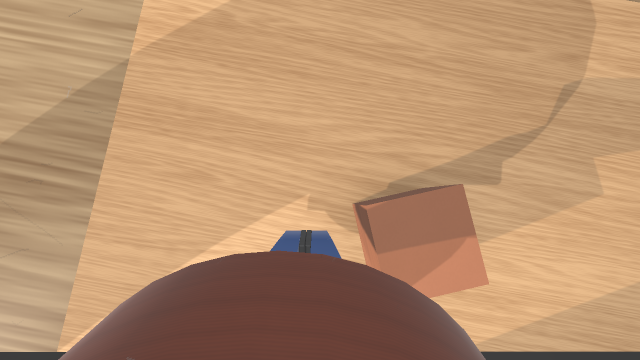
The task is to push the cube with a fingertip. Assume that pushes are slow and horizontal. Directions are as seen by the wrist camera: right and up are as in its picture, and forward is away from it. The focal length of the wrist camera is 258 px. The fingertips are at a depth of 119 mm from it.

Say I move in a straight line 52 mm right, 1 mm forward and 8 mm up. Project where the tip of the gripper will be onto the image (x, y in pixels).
(418, 218)

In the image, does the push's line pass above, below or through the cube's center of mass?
Above it

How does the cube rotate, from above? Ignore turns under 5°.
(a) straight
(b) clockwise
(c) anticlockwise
b

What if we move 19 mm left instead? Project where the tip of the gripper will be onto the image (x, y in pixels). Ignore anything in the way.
(265, 235)
